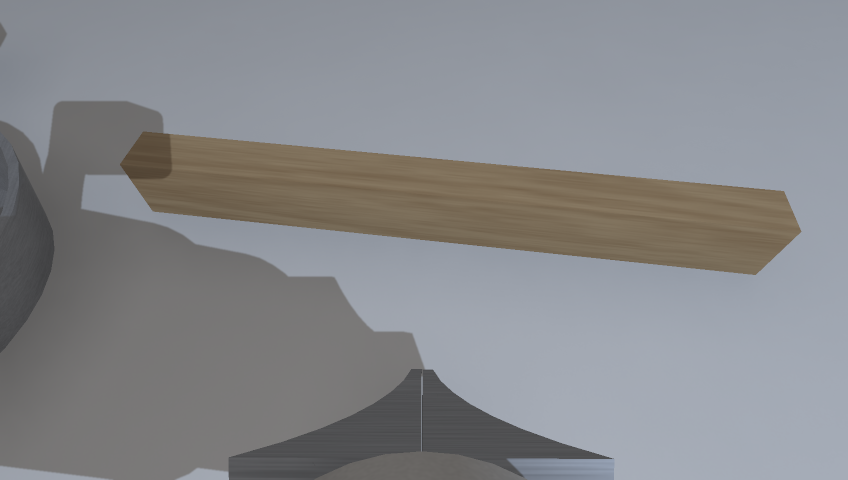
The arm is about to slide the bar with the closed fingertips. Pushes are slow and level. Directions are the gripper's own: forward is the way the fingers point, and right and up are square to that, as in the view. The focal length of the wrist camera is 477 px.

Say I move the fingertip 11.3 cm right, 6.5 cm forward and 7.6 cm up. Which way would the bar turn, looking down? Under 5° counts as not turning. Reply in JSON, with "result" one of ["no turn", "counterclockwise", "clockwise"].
{"result": "counterclockwise"}
